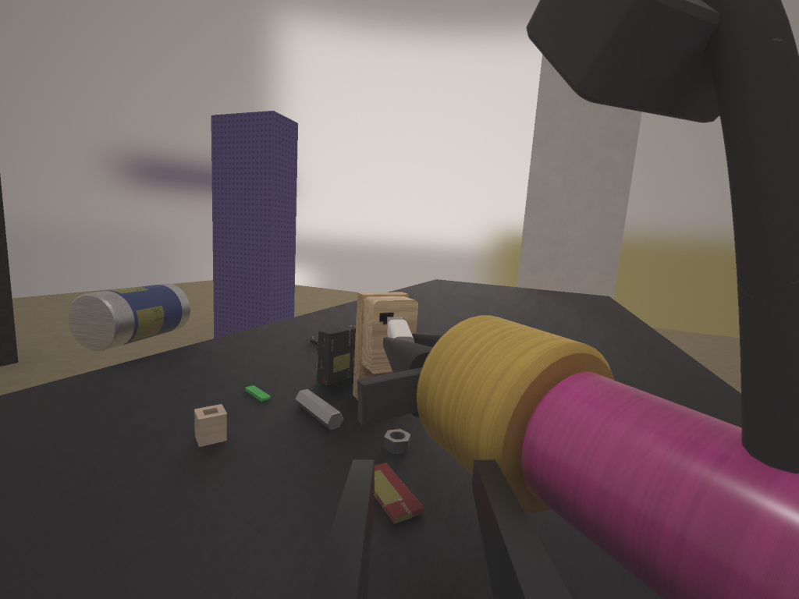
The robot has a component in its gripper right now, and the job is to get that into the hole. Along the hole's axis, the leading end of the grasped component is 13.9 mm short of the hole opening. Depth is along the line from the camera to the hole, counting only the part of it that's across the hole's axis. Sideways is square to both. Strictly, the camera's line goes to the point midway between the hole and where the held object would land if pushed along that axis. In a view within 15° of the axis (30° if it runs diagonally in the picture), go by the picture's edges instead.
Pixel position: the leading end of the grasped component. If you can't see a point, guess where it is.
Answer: [394, 320]
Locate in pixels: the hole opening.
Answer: [386, 317]
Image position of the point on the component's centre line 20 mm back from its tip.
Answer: [398, 331]
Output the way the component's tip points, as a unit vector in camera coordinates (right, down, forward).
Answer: [-0.14, -0.32, 0.94]
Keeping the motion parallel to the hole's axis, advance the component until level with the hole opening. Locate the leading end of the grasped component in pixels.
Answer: [386, 317]
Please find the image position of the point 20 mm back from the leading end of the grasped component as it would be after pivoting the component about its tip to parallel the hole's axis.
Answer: [407, 326]
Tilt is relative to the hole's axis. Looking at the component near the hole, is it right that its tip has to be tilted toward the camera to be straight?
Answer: Yes
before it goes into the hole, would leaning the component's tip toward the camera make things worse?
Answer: no
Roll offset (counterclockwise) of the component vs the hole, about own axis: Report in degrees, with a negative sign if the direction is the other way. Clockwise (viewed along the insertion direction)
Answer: 3.7
